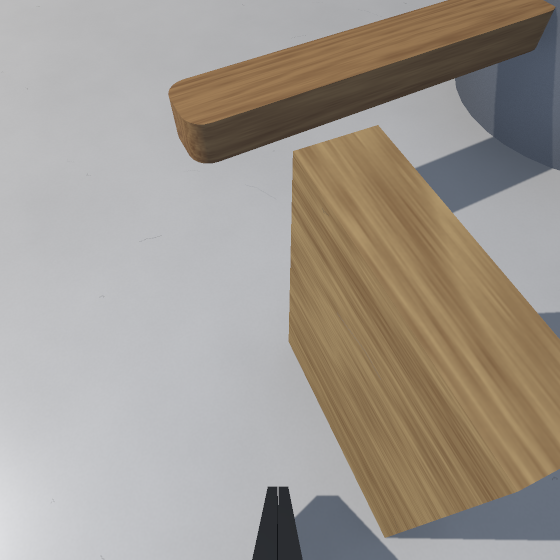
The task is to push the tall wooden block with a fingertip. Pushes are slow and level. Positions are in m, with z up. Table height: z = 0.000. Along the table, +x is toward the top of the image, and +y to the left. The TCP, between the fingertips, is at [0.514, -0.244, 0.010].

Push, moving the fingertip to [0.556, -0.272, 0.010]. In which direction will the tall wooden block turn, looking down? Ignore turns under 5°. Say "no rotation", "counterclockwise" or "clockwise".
clockwise
